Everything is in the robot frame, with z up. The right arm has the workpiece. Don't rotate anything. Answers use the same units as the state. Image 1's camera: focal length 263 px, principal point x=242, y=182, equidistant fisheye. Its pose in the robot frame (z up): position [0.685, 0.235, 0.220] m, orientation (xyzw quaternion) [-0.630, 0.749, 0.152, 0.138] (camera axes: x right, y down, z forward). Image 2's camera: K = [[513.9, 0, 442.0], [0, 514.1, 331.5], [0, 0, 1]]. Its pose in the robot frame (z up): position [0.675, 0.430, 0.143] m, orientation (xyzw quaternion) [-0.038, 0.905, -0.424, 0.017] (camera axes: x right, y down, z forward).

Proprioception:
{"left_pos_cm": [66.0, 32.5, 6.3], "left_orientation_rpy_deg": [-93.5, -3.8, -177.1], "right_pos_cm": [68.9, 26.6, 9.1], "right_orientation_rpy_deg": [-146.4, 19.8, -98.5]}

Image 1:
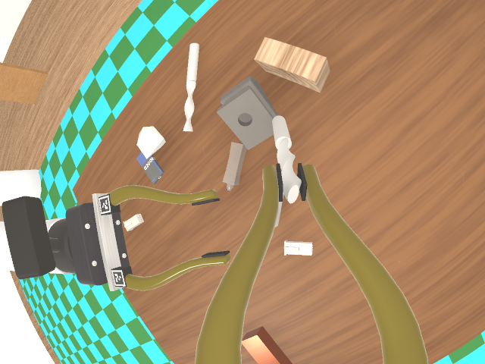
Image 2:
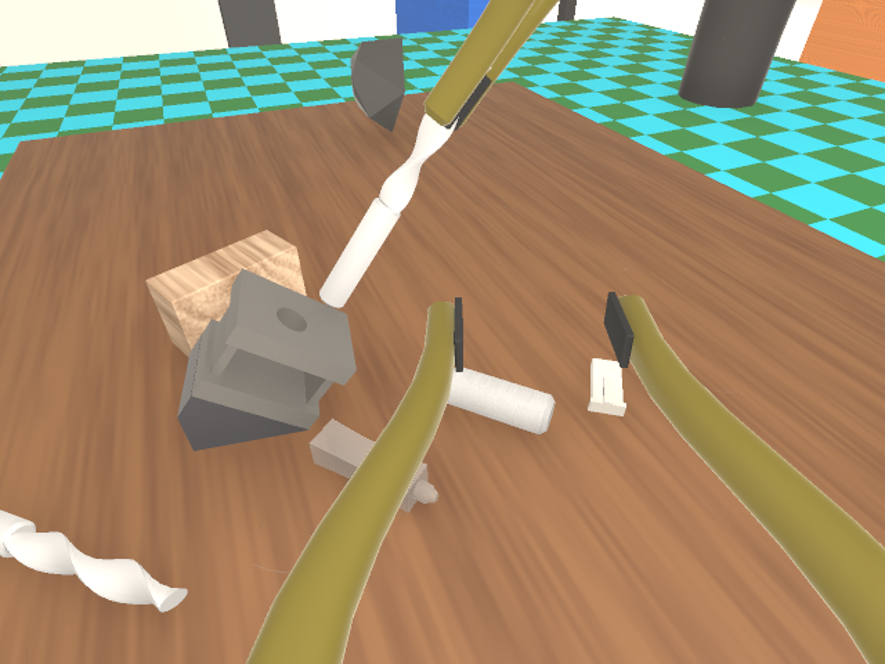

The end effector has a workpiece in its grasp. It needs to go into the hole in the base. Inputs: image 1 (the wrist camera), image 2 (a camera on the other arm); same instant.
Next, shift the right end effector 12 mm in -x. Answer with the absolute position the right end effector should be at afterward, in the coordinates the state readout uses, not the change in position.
[67.7, 26.6, 9.1]
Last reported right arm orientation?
[-146.4, 19.8, -98.5]
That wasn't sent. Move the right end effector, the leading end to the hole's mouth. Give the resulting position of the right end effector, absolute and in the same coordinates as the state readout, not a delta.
[69.5, 28.9, 10.0]
